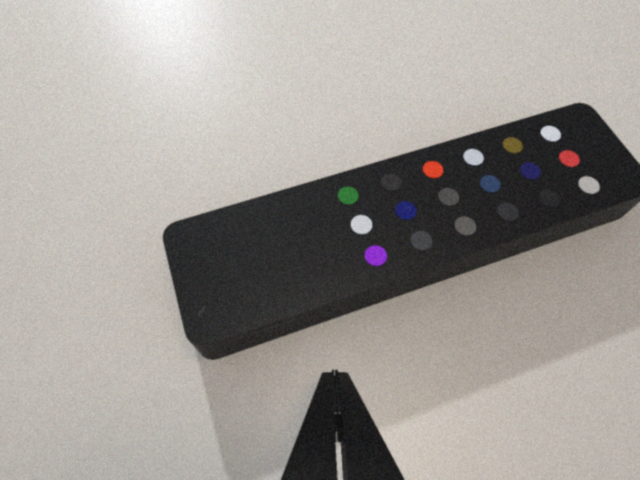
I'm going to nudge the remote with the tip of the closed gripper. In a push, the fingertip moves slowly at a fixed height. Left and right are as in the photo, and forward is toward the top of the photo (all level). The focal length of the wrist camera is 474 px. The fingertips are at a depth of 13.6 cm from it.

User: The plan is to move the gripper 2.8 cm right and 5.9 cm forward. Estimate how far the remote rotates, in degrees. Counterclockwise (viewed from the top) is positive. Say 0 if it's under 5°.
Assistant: -8

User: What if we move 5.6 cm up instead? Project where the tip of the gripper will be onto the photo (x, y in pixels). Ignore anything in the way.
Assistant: [345, 324]

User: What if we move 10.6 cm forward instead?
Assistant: [330, 103]

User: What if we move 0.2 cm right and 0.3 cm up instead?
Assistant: [343, 380]
